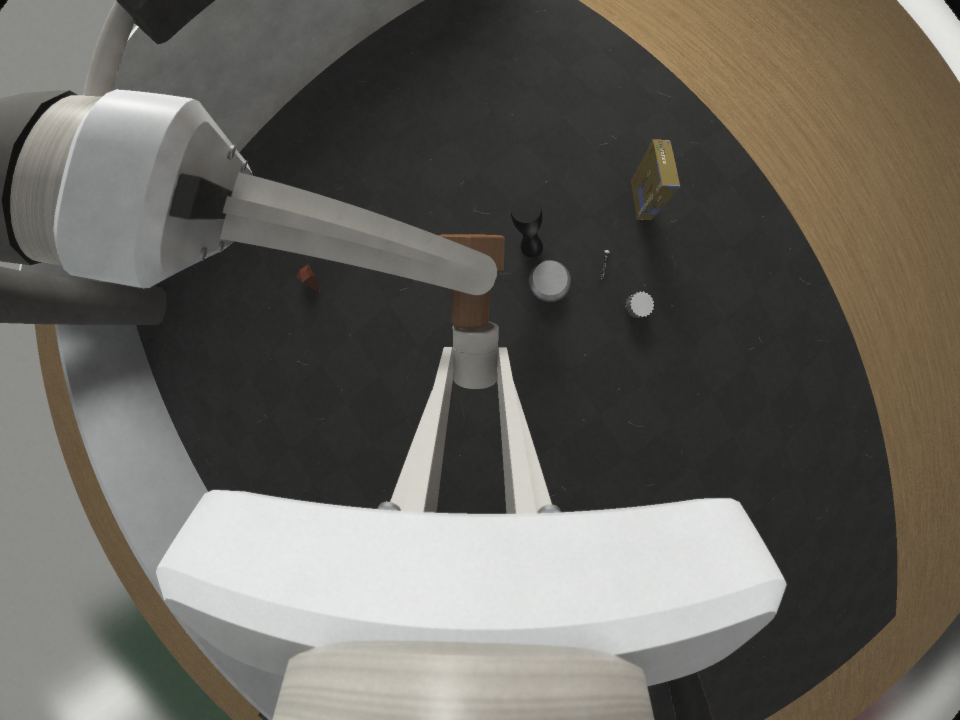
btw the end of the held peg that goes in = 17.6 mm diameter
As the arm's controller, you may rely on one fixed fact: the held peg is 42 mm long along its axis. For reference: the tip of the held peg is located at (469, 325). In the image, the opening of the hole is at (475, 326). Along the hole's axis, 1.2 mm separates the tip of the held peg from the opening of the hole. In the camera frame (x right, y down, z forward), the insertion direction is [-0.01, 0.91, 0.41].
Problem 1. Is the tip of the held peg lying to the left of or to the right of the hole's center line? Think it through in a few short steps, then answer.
Tip at (469, 325), hole at (475, 326)
Gap along the axis ≈ 1.2 mm
Pushed straight in, it lands at (469, 327)
Its miss has a component of 5.8 px to the left
Scale that way ≈ 2.1 px/mm
Offset = 5.8 / 2.1 = 2.8 mm
=> left
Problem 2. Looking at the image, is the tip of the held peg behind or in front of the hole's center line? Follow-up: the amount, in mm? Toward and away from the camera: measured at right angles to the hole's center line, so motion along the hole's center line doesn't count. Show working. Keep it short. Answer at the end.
Tip at (469, 325), hole at (475, 326)
Gap along the axis ≈ 1.2 mm
Pushed straight in, it lands at (469, 327)
Its miss has a component of 1.7 px toward the viewer
Scale that way ≈ 0.65 px/mm
Offset = 1.7 / 0.65 = 2.6 mm
=> 2.6 mm in front
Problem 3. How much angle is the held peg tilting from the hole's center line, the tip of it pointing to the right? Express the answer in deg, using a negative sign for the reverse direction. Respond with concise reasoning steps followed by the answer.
Tip at (469, 325)
30 mm back along its center line: (470, 261)
If it were straight, that would be at (470, 262)
The difference has a component of 0.8 px to the right
At about 2.22 px/mm, that's 0.8 / 2.22 = 0.4 mm
Its tail end leans asin(0.4 / 30) = 1° that way, so its tip points to the left
=> -1
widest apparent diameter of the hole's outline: 37 px
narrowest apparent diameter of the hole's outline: 11 px
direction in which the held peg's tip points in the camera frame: [-0.02, 0.93, 0.37]
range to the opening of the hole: 17.8 cm
